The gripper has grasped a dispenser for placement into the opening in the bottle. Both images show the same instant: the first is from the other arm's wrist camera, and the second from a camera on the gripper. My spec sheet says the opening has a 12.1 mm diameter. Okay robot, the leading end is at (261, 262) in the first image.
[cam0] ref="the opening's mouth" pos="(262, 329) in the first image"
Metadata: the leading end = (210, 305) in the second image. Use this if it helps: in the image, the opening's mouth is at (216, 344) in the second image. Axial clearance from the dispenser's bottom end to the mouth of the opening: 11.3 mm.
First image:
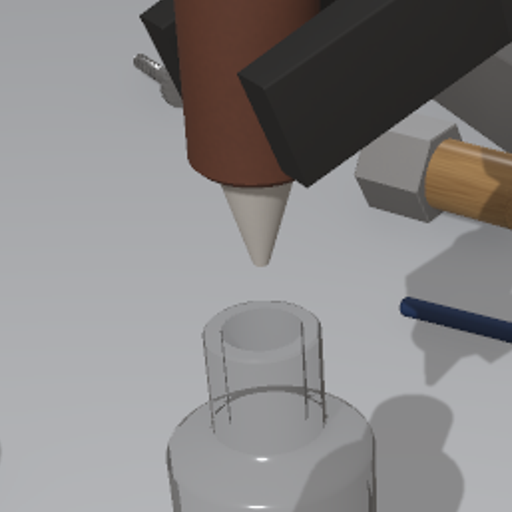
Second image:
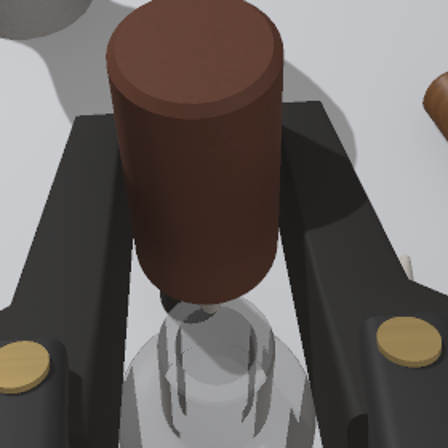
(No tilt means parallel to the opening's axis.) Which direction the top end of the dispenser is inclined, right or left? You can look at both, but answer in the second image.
It is inclined to the left.
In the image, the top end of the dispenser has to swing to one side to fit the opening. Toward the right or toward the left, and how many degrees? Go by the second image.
Toward the right, 1.8°
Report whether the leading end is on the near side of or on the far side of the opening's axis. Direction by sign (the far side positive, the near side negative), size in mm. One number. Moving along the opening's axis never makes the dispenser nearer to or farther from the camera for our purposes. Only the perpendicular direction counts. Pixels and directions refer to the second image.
0
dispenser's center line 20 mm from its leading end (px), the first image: (254, 130)
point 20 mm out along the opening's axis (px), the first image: (252, 205)
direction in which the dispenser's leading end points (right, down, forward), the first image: [-0.01, 0.80, 0.60]
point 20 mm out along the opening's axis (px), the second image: (216, 269)
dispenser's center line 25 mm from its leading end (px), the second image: (203, 198)
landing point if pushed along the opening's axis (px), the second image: (210, 345)
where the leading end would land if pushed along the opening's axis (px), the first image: (266, 331)
